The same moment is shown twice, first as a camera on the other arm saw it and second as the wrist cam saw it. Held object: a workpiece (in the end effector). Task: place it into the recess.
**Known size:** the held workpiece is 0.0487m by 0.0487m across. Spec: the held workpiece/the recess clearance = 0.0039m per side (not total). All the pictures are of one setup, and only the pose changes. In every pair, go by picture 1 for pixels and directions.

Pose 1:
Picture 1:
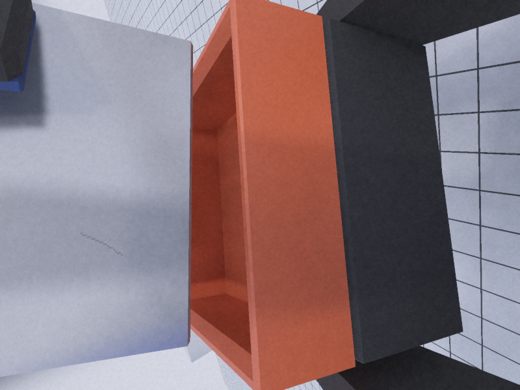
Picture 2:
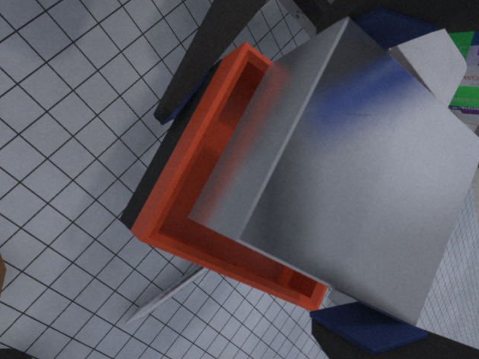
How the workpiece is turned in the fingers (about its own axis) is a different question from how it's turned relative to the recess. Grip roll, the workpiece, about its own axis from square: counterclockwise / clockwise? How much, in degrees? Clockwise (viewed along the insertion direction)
clockwise, 29°
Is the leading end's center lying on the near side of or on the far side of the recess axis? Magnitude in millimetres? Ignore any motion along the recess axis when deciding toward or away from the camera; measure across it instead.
near side, 2.6 mm

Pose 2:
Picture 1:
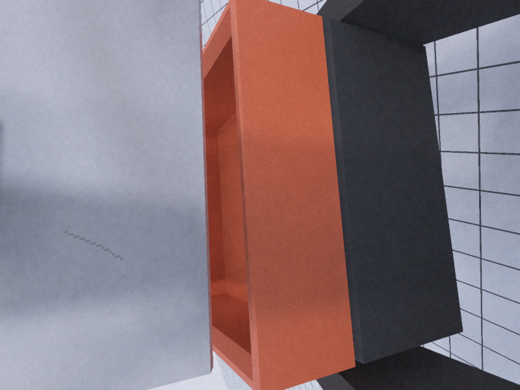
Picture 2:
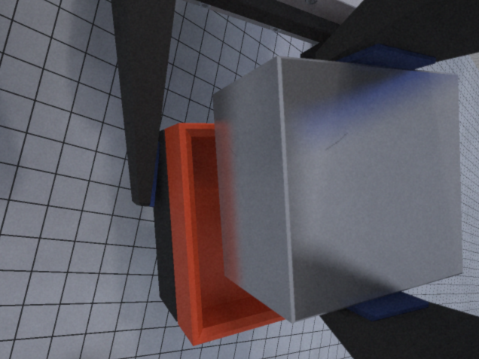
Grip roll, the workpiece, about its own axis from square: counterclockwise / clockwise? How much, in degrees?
counterclockwise, 4°
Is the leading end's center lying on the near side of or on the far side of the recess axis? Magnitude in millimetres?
near side, 14.1 mm

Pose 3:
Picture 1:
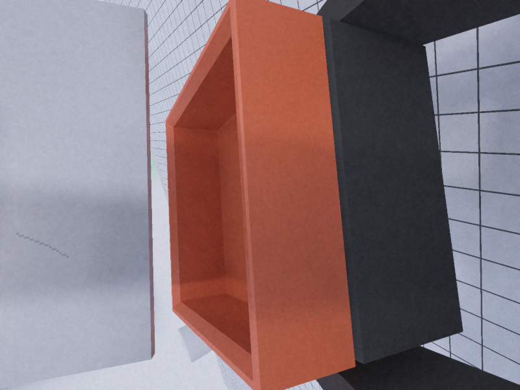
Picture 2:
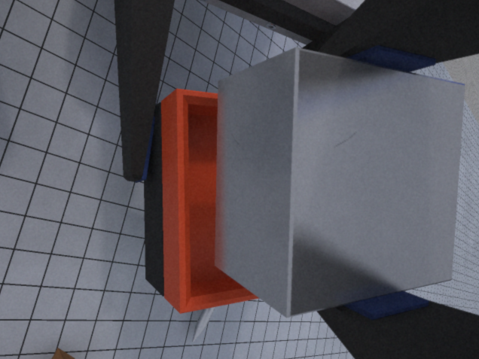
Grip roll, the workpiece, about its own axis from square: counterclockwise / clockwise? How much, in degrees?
0°
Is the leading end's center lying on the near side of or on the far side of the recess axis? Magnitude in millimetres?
near side, 6.9 mm

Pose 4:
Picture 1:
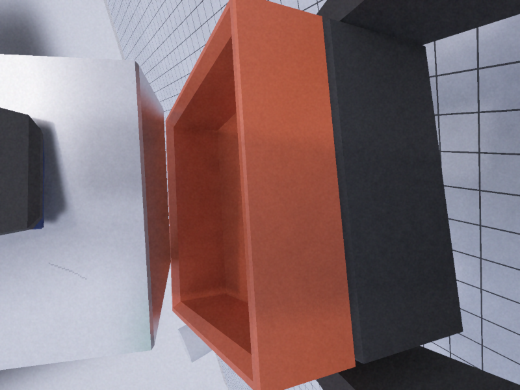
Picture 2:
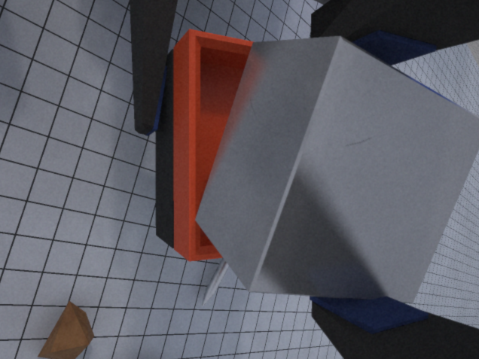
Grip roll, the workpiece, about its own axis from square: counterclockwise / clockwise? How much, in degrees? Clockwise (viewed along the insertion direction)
clockwise, 13°
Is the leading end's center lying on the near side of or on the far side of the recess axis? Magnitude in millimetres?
far side, 2.5 mm

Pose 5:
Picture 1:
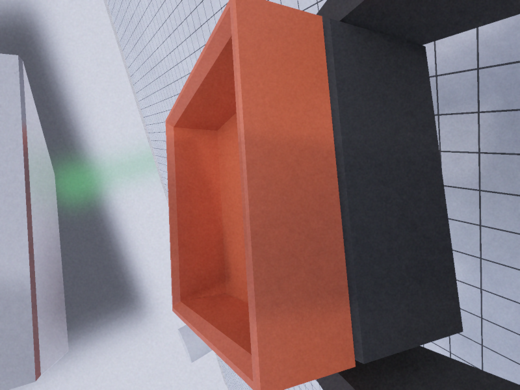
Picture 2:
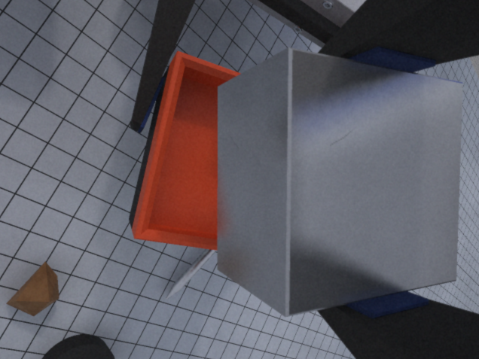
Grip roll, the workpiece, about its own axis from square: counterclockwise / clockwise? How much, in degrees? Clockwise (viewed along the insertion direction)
0°
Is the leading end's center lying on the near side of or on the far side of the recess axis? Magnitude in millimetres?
far side, 1.9 mm
